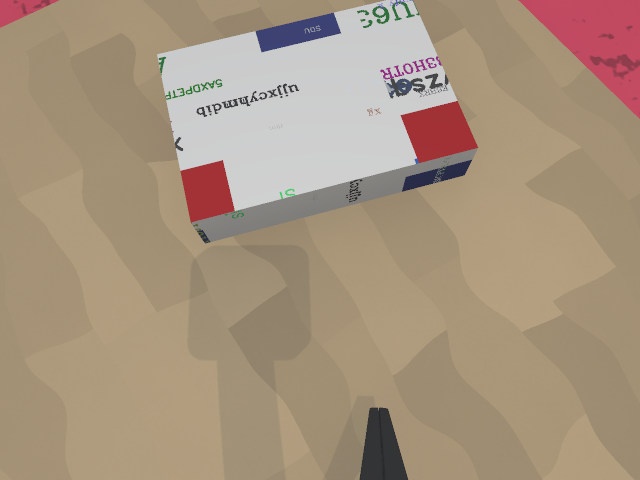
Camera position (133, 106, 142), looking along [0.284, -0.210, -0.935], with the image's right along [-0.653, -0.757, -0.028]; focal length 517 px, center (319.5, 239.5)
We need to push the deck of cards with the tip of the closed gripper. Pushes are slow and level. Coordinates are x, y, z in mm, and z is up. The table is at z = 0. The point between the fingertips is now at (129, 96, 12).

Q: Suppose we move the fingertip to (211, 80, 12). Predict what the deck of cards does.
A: It slides, and turns clockwise by about 25° (seen from above).

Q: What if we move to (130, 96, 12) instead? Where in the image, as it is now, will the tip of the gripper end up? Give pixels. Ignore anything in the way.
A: (373, 411)
